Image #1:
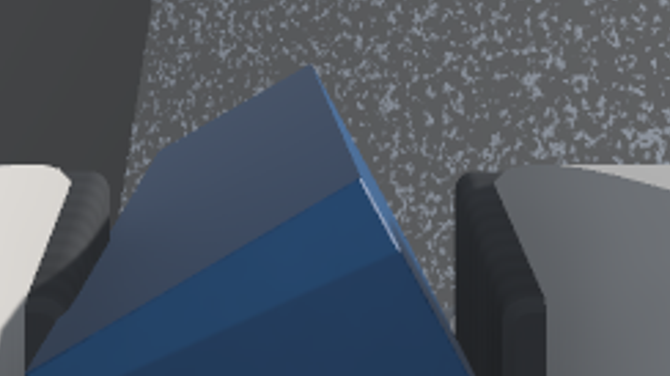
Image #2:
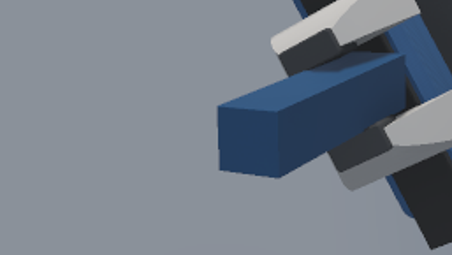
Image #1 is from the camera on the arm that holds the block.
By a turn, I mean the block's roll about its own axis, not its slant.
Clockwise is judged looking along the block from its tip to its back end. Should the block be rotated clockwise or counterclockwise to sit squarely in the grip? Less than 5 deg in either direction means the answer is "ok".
Counterclockwise
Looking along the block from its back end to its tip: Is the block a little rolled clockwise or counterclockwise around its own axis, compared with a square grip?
Counterclockwise
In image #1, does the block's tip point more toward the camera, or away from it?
Away
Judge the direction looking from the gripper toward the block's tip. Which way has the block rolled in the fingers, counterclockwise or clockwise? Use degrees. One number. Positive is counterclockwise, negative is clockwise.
+29
